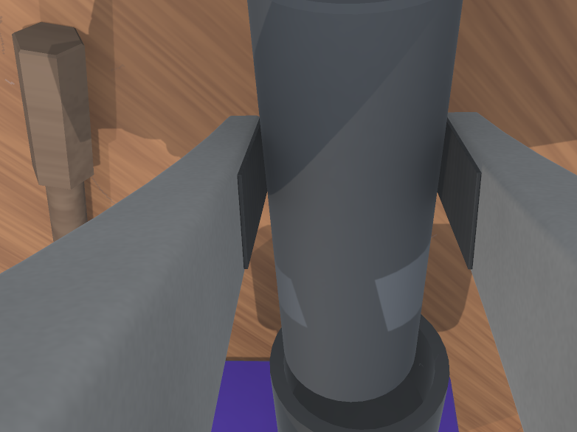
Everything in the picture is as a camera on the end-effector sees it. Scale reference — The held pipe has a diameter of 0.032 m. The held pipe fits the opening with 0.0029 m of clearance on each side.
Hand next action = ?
Move the held pipe 2.4 mm right. Then guide it straight in.
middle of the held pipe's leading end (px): (349,343)
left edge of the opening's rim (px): (284,356)
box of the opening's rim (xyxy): [283, 301, 434, 429]
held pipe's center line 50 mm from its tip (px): (351,187)
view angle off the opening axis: 34°
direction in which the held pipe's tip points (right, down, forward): [0.06, 0.74, 0.67]
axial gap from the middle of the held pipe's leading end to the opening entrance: 7.1 mm
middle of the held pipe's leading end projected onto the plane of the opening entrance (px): (348,359)
